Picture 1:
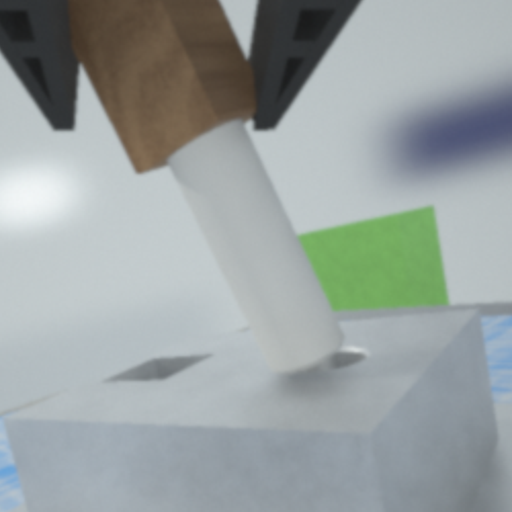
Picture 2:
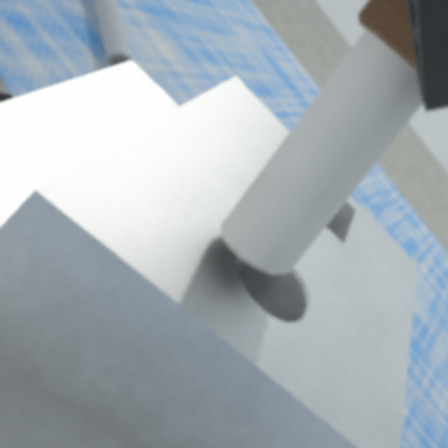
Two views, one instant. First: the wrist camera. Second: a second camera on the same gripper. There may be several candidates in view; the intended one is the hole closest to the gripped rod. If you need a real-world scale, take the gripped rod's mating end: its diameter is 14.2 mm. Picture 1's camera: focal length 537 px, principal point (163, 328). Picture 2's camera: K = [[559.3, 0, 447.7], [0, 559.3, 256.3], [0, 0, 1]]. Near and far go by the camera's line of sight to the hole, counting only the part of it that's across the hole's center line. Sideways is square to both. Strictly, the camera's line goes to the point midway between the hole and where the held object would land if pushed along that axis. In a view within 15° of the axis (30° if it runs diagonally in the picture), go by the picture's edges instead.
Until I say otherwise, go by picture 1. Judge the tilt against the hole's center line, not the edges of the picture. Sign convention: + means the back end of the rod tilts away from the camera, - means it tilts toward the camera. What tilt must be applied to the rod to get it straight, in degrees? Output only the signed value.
+4

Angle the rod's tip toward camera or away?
toward

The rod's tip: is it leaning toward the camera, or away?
away

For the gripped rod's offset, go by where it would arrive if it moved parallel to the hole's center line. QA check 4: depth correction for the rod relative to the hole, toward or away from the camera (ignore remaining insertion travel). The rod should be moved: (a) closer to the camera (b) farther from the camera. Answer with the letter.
b

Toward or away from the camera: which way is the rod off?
Toward the camera

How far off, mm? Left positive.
2.4 mm

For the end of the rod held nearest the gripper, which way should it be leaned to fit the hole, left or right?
right

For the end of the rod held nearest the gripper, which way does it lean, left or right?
left
